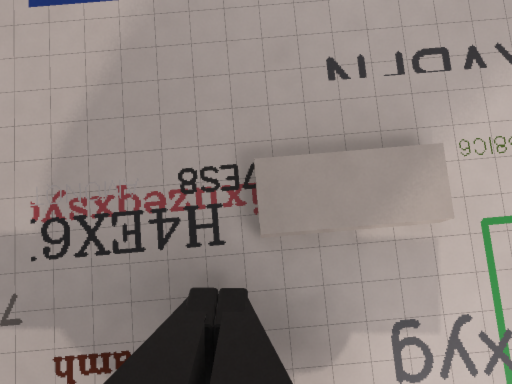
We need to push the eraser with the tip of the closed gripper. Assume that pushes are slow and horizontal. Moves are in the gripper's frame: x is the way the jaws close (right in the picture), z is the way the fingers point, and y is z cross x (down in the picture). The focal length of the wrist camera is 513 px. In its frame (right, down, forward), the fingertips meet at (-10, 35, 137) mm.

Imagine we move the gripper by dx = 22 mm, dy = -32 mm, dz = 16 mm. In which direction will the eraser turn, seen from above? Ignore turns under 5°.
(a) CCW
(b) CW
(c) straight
b
